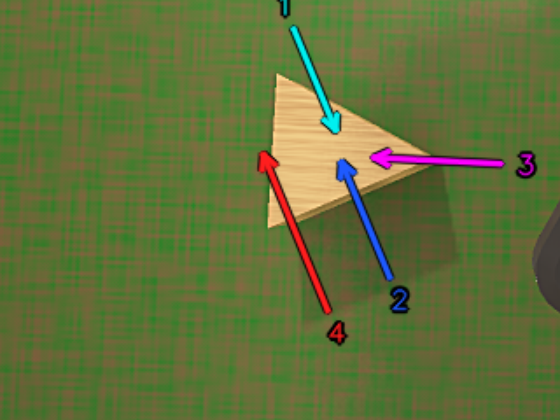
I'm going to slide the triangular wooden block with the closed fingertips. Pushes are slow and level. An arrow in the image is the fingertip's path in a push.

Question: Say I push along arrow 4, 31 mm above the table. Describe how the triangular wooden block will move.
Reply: It slides, and turns clockwise by about 50° (seen from above).

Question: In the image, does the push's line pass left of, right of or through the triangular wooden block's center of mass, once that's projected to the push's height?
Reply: Left of it

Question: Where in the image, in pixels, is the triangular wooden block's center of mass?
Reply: (337, 155)

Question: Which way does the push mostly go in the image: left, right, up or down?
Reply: up
